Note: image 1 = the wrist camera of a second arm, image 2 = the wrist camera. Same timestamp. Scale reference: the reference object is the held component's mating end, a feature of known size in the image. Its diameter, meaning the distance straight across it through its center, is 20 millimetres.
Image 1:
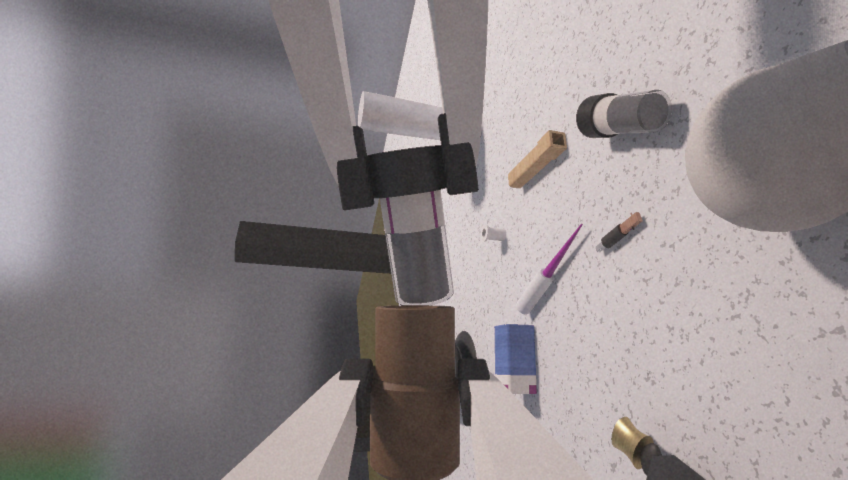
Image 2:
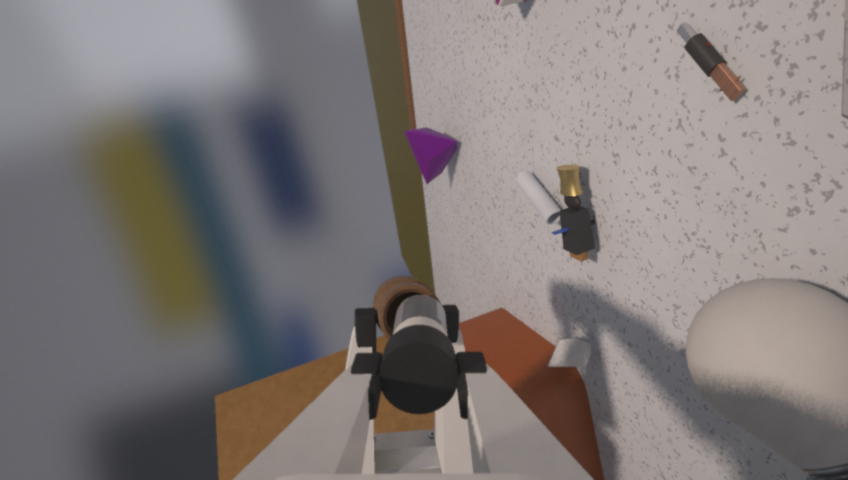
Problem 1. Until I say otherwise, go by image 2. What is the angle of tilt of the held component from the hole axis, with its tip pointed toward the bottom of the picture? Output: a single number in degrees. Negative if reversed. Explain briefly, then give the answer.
Tip at [420, 317]
30 mm back along its center line: [419, 350]
If it were straight, that would be at [431, 329]
The difference has a component of 21.5 px toward the bottom of the picture
At about 2.92 px/mm, that's 21.5 / 2.92 = 7.4 mm
Its tail end leans asin(7.4 / 30) = 14° that way, so its tip points toward the top of the picture
=> -14
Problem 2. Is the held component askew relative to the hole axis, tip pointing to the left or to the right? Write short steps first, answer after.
Tip at [420, 317]
30 mm back along its center line: [419, 350]
If it were straight, that would be at [431, 329]
The difference has a component of 11.4 px to the left
At about 2.89 px/mm, that's 11.4 / 2.89 = 3.9 mm
Its tail end leans asin(3.9 / 30) = 7° that way, so its tip points to the right
=> right
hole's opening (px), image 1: [415, 306]
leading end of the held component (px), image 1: [425, 298]
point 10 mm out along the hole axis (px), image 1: [415, 277]
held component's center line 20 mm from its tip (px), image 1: [416, 241]
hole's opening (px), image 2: [411, 317]
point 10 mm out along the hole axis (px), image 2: [414, 320]
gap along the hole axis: 2.7 mm
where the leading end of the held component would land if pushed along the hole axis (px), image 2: [420, 316]
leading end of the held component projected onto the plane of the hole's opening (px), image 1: [425, 306]
